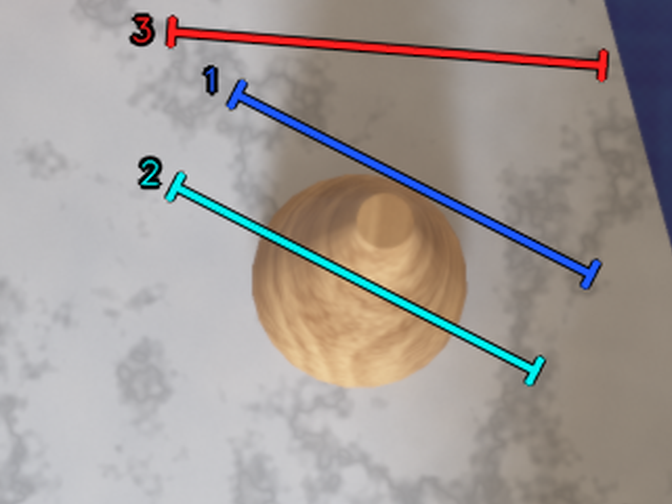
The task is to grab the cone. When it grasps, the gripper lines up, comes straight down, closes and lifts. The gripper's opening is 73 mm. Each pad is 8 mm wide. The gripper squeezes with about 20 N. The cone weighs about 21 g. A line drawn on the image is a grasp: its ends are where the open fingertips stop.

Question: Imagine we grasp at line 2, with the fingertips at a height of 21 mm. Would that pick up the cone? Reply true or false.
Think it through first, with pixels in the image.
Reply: Open fingertips: (175, 186) and (534, 370)
Way in: clear.
The fingers overlap it by 36 mm from their tips.
Width at the pads: 29 mm
Once gripped, the pads press on it about 15° from head-on.
Weight: about 21 g
Center of mass: (365, 265), 4 mm horizontally from the middle of where it's gripped
The pads can hold that.
Answer: true
